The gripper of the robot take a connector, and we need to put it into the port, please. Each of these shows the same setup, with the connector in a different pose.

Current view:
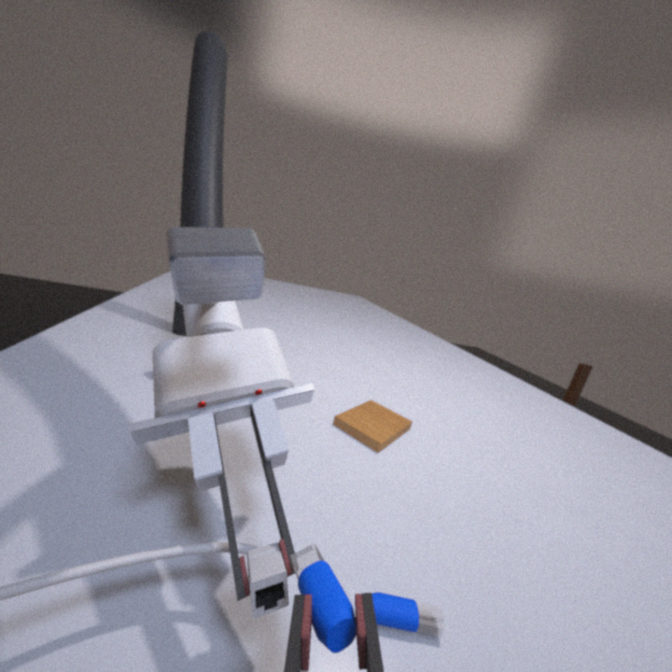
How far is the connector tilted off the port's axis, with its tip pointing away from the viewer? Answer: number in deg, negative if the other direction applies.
1.4
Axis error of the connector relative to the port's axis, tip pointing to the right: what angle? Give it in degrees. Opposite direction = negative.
-2.2
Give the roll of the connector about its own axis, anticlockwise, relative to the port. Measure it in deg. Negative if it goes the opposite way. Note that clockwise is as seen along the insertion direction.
8.9
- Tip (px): [304, 555]

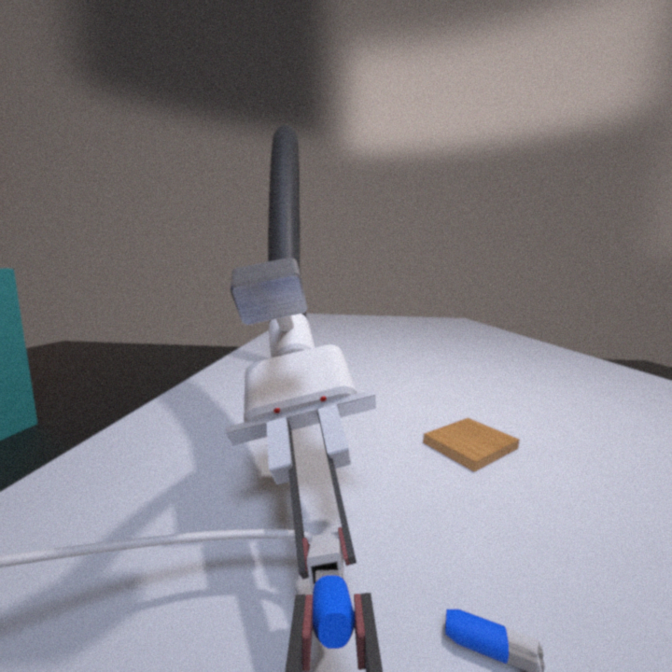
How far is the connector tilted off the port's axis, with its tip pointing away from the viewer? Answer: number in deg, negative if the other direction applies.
11.3
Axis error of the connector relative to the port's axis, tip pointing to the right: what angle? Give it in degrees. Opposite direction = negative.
-3.8
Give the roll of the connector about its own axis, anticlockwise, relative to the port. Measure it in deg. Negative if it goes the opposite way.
-9.0
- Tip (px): [328, 579]

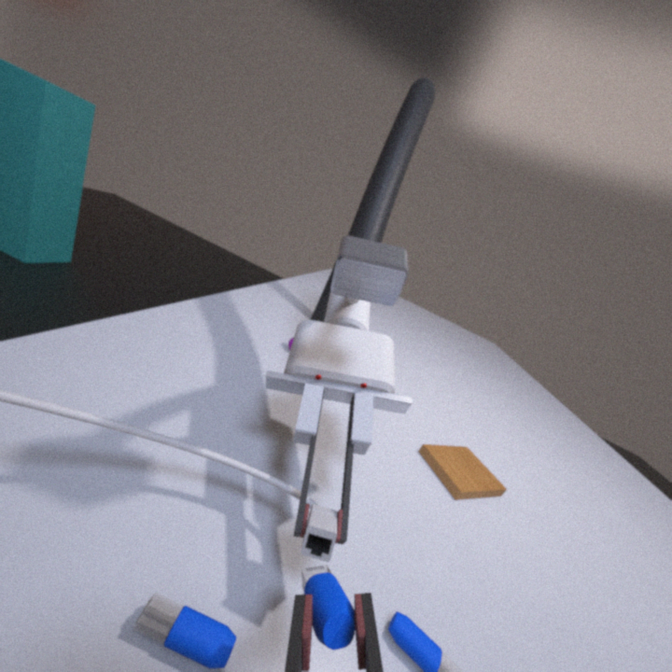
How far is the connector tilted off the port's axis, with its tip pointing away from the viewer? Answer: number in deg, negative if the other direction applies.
17.0
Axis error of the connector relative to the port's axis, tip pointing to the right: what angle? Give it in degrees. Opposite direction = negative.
-13.2
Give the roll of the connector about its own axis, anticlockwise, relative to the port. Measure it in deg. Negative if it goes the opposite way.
16.4
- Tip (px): [314, 575]

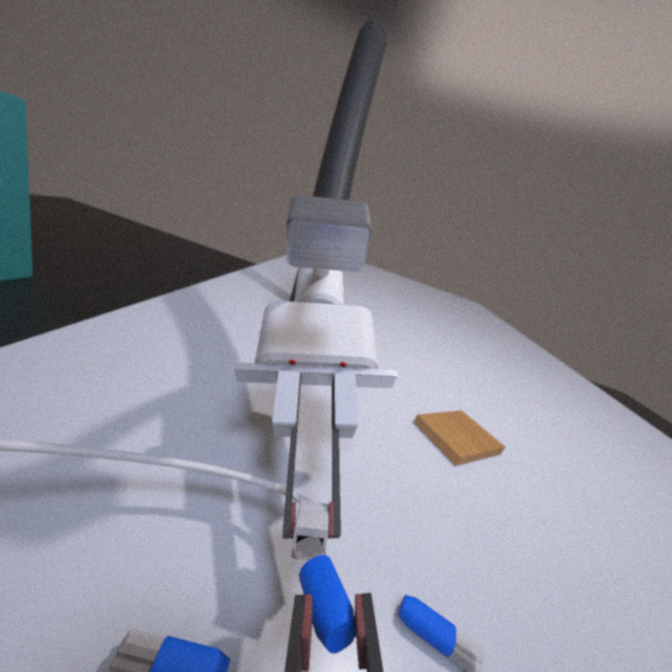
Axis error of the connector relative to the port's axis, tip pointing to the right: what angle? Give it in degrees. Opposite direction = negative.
-19.4
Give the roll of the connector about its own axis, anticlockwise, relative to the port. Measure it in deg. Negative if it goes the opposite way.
22.4
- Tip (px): [306, 545]

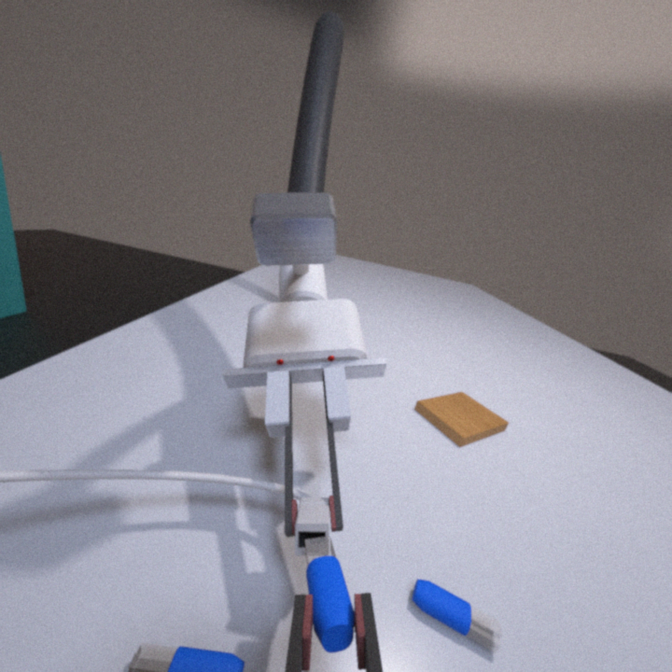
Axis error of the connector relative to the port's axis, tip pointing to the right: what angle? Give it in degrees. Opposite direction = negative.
-11.0
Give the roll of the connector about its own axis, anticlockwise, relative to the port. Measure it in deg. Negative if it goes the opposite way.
1.2
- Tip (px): [317, 544]

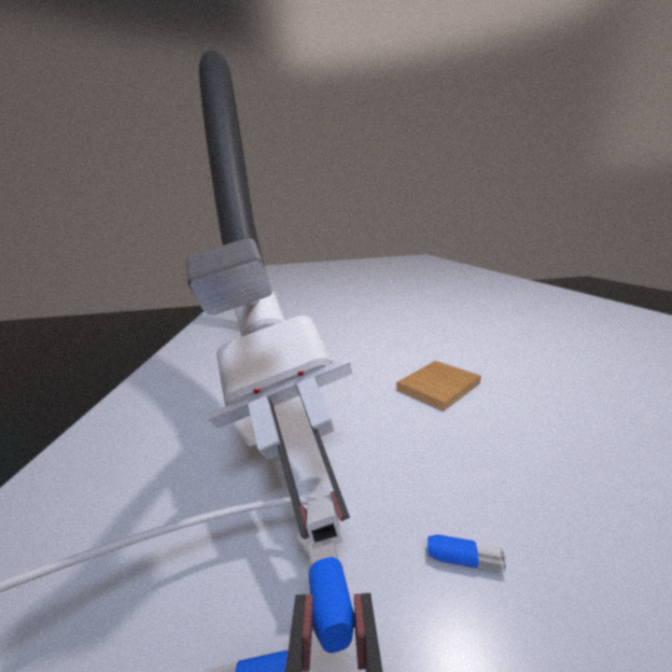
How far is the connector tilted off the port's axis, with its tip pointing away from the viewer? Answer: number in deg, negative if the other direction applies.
1.0
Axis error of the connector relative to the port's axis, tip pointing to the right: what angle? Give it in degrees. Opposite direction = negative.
-4.5
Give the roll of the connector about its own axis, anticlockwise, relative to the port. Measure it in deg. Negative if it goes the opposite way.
-6.5
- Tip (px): [321, 547]

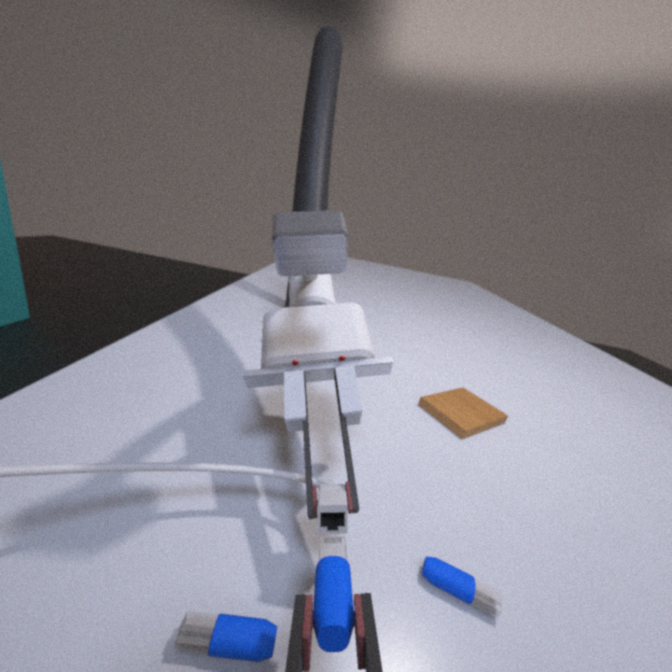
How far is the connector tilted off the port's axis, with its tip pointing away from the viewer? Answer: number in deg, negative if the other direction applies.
0.0
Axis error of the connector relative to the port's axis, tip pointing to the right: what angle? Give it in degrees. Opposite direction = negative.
0.0
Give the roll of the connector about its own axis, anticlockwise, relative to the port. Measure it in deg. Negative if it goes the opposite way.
0.0
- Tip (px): [332, 544]

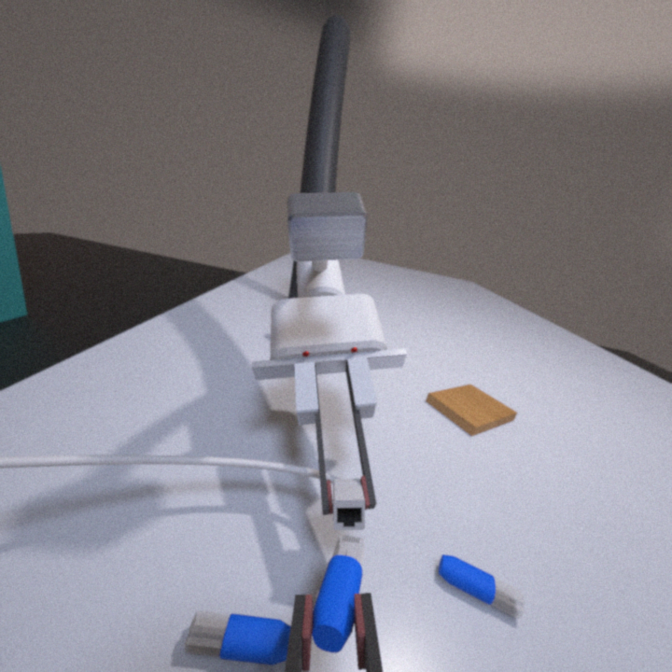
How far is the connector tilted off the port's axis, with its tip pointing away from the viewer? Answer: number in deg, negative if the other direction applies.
-0.3
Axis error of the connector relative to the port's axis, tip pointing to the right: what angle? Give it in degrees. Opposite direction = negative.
14.5
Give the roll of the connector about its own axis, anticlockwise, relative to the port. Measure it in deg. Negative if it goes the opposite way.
0.4
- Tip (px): [352, 543]
